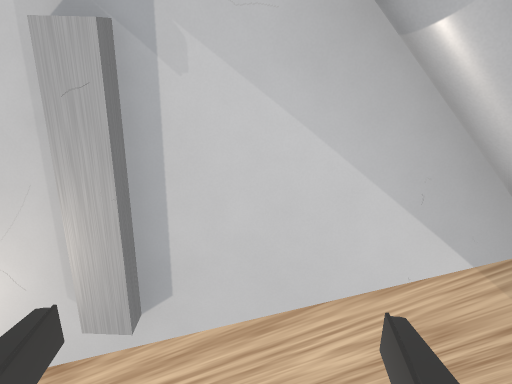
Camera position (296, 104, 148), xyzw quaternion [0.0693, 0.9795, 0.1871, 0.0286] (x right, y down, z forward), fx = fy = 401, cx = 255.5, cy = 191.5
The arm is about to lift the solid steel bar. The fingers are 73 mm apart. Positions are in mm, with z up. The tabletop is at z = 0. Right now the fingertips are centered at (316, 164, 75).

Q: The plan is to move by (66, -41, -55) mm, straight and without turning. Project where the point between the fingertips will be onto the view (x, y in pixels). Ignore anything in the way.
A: (18, 133)

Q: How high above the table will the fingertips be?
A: 20 mm

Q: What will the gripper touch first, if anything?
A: Nothing

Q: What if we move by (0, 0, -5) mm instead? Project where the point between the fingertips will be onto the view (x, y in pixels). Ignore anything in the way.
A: (222, 312)

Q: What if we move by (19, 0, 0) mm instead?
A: (141, 335)

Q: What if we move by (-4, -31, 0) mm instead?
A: (210, 198)

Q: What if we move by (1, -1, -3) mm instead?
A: (217, 314)
